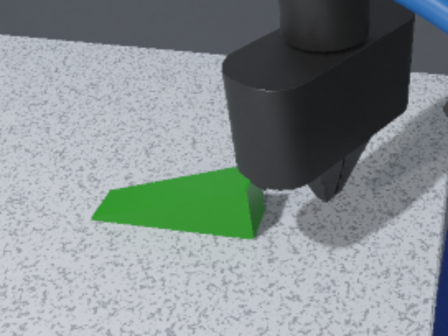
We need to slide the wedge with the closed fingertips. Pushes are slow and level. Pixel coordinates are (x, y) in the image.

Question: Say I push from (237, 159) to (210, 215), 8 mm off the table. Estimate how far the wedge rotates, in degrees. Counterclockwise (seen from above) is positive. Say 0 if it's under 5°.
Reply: -33
